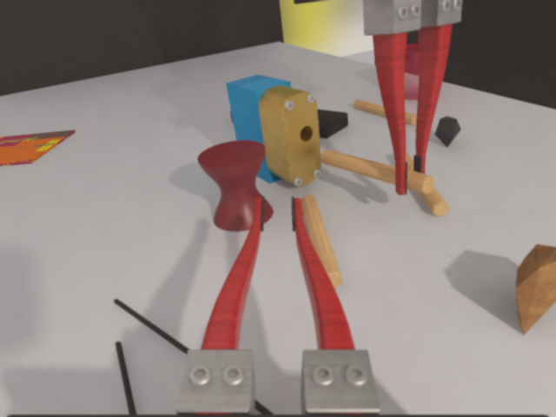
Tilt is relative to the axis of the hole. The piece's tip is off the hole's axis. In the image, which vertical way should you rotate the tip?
Up
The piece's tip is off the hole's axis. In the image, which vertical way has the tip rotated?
Down
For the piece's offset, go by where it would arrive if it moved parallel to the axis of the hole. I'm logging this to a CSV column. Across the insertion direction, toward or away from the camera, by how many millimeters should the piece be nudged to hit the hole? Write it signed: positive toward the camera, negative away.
16.7
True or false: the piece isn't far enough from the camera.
False
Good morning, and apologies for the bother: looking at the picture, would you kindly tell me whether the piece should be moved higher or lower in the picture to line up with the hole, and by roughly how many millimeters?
Higher, by 9.6 mm
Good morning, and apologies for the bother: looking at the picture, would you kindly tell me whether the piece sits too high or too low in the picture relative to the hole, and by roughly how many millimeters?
Too low, by 9.6 mm
